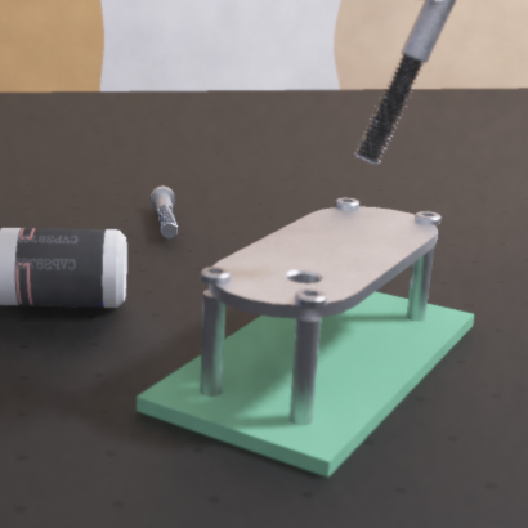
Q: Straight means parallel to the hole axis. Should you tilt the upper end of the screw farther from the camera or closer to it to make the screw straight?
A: closer
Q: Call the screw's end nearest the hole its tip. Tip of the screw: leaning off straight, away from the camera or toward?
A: Toward
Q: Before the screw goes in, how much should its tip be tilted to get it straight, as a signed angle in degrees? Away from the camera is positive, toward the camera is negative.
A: +7°
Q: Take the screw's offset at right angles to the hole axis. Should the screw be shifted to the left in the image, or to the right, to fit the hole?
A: It should be shifted to the left.
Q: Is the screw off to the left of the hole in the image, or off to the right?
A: It's off to the right.
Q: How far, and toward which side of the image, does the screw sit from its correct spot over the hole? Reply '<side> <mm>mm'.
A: right 10.9mm
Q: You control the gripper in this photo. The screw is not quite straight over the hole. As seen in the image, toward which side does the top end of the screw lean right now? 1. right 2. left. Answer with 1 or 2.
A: 1
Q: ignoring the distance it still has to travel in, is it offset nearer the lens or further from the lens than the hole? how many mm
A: further from the lens, 7.2 mm
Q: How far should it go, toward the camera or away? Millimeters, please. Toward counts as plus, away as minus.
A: +7.2 mm
